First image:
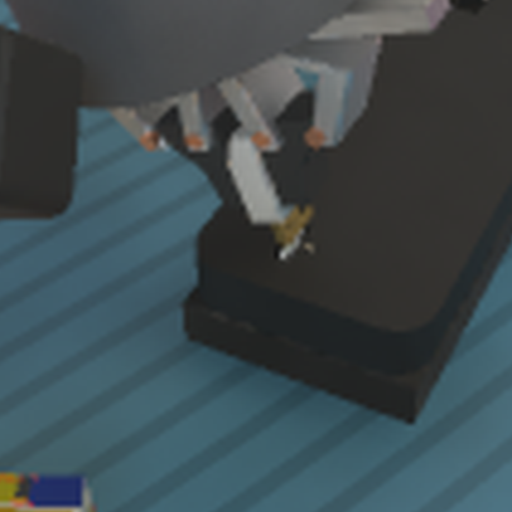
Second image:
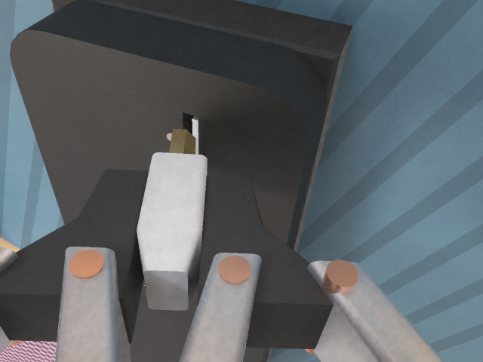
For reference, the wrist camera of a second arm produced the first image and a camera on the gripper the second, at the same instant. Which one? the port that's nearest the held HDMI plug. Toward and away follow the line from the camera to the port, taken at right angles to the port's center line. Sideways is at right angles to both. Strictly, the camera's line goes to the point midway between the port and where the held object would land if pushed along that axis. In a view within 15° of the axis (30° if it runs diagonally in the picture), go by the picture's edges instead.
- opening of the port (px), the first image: (290, 241)
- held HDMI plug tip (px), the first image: (293, 230)
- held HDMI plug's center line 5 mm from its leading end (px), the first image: (287, 215)
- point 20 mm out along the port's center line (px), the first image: (289, 183)
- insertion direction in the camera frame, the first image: [0.02, 0.68, 0.74]
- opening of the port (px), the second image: (193, 143)
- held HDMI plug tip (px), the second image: (185, 155)
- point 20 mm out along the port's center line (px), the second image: (147, 206)
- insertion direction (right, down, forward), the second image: [0.35, -0.64, 0.68]
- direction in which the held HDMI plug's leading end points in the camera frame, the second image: [0.00, -0.70, 0.71]
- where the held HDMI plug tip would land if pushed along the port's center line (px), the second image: (191, 145)
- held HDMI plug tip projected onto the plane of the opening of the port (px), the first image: (294, 239)
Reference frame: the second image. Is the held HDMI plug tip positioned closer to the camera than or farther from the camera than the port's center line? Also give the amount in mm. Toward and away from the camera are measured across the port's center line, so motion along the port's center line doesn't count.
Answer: farther, 1.0 mm
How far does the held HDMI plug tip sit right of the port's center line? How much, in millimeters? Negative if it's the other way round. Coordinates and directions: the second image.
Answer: 0.0
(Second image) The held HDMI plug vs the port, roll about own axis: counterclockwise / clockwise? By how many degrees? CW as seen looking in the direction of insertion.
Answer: clockwise, 1°
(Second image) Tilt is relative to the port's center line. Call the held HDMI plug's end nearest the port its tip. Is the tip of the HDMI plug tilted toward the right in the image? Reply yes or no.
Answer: no
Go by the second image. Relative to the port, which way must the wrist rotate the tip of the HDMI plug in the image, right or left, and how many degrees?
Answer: Right, 18 degrees
